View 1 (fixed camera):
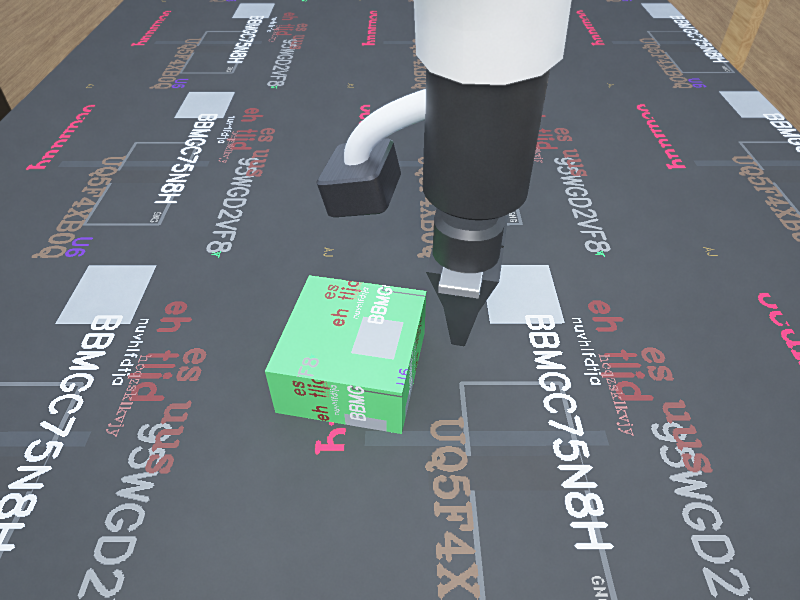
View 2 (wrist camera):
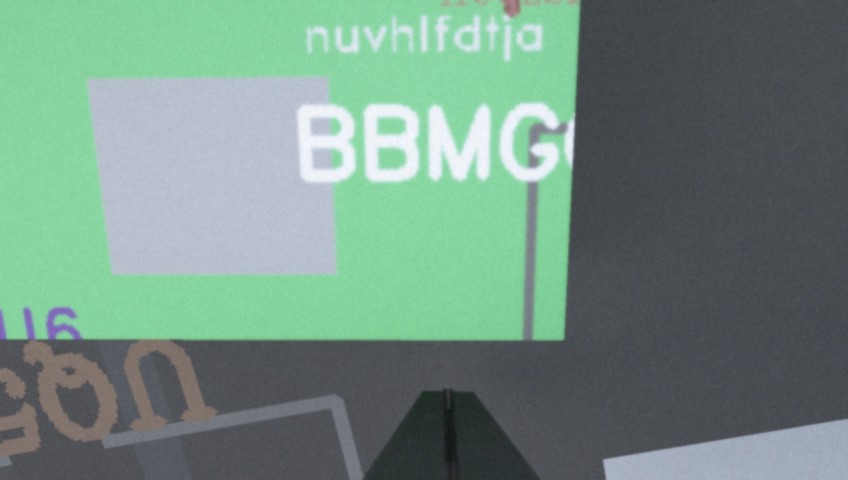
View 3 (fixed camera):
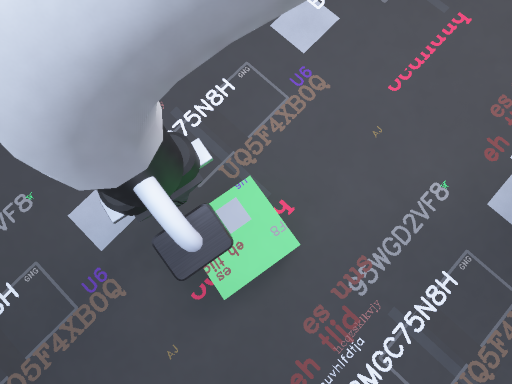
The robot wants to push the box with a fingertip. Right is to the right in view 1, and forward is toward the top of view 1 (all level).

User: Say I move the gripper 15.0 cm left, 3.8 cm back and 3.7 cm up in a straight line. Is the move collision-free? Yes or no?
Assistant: No
